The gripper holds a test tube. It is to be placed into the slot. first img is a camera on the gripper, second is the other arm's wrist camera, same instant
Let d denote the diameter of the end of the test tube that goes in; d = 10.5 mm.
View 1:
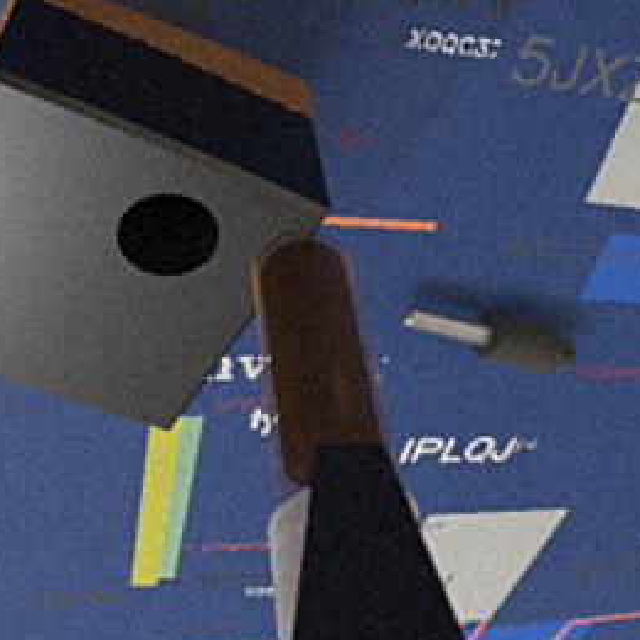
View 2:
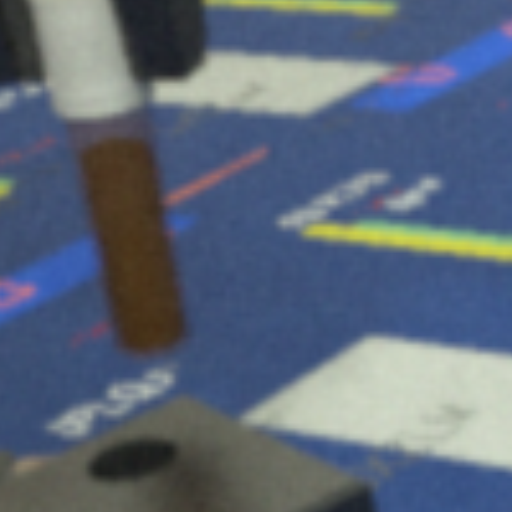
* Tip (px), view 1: [300, 264]
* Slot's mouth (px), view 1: [167, 236]
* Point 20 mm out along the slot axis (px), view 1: [165, 355]
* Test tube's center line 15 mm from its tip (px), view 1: [318, 366]
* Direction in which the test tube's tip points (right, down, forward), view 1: [-0.05, -0.78, 0.62]
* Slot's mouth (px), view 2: [132, 459]
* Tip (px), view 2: [154, 344]
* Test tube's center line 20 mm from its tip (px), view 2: [124, 198]
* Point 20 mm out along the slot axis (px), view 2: [92, 316]
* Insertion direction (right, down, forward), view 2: [0.18, 0.82, 0.54]
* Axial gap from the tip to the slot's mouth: 9.0 mm
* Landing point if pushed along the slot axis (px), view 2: [170, 405]
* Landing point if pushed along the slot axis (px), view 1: [293, 216]
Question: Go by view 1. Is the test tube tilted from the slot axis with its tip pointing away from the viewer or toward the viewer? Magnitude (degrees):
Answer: 2.9° toward
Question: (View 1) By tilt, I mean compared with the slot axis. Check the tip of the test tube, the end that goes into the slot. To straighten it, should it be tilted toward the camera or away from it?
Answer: Away from it
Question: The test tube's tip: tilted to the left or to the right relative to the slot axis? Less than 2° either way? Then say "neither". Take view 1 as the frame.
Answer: neither
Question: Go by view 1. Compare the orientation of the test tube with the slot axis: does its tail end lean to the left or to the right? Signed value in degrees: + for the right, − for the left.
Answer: 1.1
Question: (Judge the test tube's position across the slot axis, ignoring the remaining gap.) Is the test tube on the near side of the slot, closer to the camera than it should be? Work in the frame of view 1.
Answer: Yes
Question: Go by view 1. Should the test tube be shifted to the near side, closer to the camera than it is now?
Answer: No
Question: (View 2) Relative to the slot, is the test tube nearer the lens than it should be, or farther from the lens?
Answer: Farther
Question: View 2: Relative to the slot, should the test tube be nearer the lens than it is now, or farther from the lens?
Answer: Nearer
